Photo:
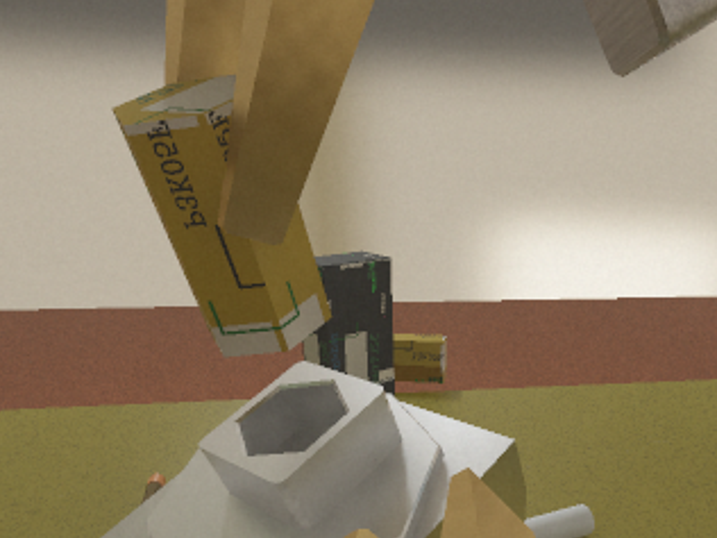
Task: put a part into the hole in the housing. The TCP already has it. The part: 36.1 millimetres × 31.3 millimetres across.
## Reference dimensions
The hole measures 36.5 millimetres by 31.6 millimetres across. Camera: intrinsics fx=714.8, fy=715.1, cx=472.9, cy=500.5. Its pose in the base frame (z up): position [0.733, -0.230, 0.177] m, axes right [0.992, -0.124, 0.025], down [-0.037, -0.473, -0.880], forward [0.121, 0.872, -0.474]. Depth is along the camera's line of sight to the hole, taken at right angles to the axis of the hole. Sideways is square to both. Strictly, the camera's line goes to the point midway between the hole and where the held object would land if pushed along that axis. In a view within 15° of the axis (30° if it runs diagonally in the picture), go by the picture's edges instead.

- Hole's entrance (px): [290, 416]
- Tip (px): [269, 323]
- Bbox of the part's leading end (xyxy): [210, 293, 329, 356]
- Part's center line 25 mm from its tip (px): [238, 237]
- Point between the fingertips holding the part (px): [218, 223]
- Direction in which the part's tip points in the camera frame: [0.13, 0.71, 0.69]
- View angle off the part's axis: 63°
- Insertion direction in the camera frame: [0.21, 0.68, 0.70]
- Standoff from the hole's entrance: 28.2 mm
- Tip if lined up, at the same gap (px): [250, 338]
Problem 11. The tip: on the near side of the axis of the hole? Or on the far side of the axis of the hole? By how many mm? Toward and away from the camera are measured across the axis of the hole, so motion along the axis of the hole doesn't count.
3.7 mm to the far side
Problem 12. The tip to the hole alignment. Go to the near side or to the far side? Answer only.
Near side
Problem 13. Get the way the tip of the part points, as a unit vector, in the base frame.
[0.18, 0.25, -0.95]
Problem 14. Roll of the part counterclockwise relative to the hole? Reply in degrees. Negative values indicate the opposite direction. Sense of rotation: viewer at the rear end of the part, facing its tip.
6
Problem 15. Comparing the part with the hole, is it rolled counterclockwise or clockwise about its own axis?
Counterclockwise
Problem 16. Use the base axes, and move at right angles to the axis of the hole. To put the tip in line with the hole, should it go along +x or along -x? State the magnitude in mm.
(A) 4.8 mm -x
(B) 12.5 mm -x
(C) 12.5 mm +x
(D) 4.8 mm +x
A
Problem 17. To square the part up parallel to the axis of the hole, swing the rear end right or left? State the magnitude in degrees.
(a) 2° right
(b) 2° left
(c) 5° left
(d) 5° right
c
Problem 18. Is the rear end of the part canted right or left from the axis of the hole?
Right
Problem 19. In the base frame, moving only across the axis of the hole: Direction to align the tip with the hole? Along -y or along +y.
-y
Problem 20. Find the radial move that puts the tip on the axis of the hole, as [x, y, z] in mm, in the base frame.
[-4.8, -5.0, -2.8]
